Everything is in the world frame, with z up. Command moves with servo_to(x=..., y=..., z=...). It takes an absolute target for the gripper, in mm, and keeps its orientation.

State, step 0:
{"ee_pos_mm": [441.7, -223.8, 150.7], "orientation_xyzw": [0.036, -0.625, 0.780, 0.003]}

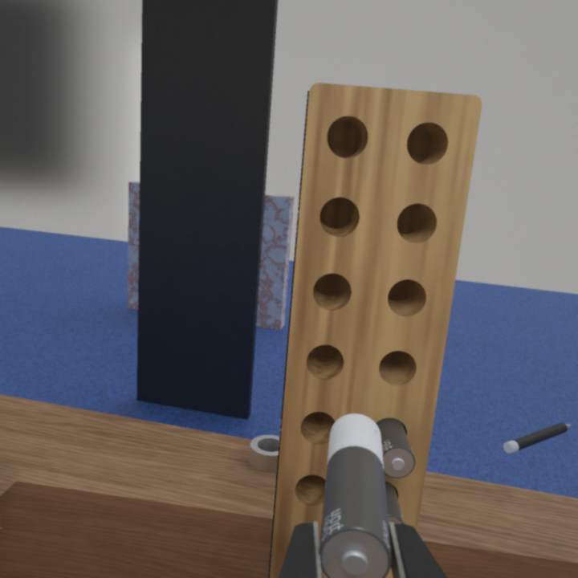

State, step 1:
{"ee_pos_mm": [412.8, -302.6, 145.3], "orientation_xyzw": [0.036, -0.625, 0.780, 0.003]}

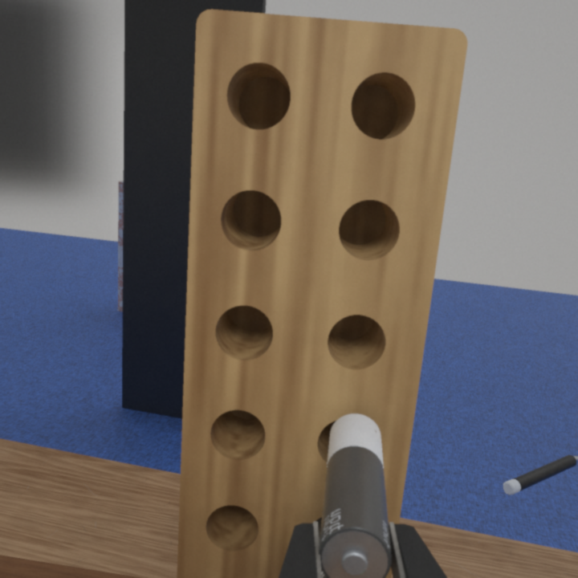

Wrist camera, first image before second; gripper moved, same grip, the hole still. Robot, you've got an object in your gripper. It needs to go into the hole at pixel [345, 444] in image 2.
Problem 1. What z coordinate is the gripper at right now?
145.3 mm
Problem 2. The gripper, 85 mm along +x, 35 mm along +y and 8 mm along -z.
servo_to(x=497.8, y=-267.6, z=137.3)
